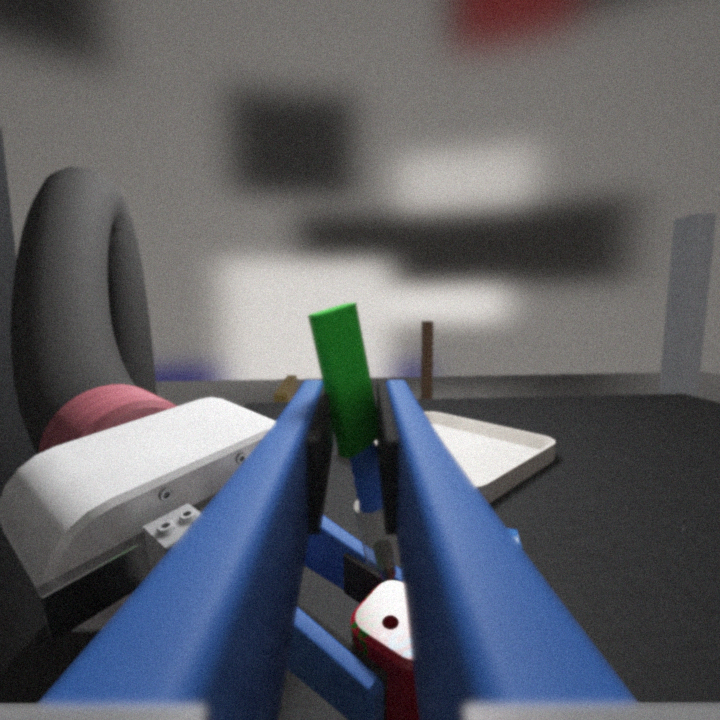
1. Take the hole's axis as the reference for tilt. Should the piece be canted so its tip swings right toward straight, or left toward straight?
Left
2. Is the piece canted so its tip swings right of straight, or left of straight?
Right
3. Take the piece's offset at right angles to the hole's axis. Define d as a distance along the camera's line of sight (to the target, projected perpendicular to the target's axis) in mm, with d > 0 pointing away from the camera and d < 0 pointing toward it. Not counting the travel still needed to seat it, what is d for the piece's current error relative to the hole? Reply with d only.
-4
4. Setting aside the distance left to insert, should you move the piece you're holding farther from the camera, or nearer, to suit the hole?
Farther
